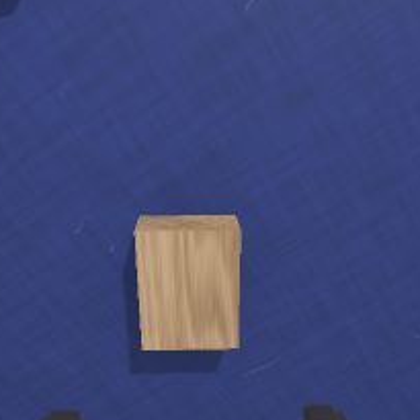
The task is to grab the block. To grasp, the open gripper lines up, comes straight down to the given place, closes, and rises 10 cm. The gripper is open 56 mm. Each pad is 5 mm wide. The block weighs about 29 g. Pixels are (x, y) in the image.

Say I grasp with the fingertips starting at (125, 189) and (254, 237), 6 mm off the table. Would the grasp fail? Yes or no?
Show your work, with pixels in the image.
Way in: clear.
The fingers overlap it by 18 mm from their tips.
They meet a corner or a slope.
That's too steep for friction to hold.
Answer: Yes
